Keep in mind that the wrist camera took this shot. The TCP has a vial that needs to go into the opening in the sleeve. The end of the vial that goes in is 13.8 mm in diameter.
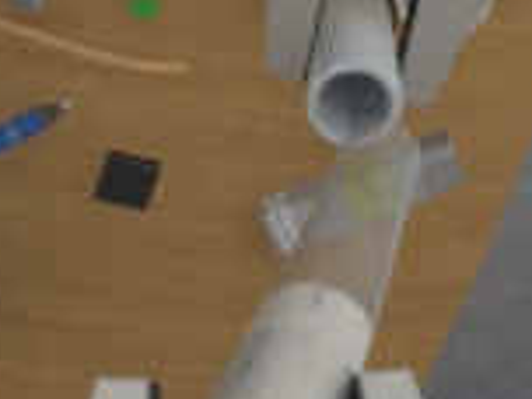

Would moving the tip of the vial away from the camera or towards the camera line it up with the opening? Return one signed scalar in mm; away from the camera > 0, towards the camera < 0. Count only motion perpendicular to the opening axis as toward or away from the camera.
-5
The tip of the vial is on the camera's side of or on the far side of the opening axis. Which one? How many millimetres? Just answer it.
Far side, 5 mm
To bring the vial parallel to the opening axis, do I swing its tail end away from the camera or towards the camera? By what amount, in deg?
Away, 5°
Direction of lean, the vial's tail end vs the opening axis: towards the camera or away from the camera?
Towards
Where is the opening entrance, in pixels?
[353, 105]
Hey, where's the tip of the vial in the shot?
[381, 152]
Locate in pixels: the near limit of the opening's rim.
[352, 70]
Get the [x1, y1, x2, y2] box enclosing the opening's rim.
[315, 70, 391, 139]
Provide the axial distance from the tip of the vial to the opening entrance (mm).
10 mm
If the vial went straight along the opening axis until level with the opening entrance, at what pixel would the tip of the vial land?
[380, 127]
